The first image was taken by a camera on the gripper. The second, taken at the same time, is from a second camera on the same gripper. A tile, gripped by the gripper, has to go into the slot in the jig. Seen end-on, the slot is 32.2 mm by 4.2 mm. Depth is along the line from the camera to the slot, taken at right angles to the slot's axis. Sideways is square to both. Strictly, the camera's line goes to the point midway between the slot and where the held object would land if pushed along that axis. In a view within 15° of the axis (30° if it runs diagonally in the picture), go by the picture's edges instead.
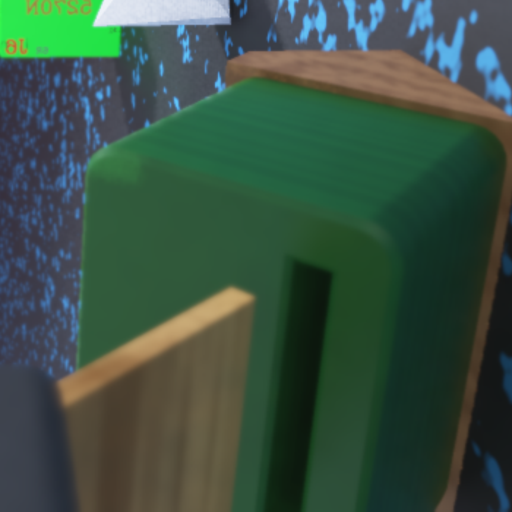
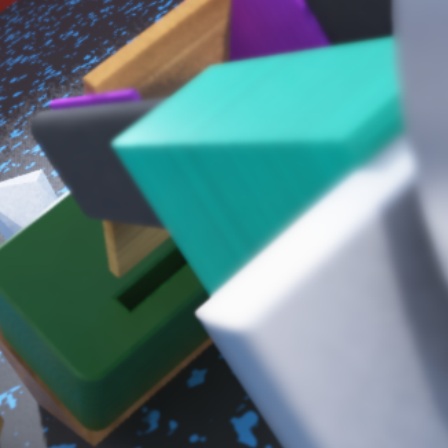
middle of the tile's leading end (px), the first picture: (229, 426)
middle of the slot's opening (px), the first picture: (293, 403)
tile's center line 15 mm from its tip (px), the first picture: (138, 490)
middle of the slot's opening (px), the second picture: (178, 257)
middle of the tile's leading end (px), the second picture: (168, 229)
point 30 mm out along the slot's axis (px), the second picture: (184, 189)
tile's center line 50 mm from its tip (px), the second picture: (161, 72)
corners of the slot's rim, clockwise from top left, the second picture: (115, 297), (224, 205), (239, 218), (130, 311)
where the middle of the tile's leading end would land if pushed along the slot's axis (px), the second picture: (167, 246)
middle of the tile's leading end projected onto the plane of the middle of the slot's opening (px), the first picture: (264, 391)

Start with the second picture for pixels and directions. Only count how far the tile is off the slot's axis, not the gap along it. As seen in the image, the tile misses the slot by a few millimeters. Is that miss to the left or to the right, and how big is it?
To the left, 2.5 mm

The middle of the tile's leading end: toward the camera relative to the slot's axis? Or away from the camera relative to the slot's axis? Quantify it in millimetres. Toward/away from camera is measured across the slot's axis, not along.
away, 2.1 mm

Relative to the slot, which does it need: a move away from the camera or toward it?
toward

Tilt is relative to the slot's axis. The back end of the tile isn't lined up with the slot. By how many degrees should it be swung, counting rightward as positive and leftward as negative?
+4°

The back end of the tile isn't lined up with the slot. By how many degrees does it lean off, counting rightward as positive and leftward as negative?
-4°

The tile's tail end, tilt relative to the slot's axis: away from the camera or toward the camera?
away

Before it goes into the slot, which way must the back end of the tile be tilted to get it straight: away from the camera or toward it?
The back end must be tilted 5° toward the camera.

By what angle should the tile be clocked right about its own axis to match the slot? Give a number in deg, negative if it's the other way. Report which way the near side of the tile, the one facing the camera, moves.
-1

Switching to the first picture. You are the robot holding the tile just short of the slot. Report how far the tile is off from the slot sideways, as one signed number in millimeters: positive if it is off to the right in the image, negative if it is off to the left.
-2.9 mm
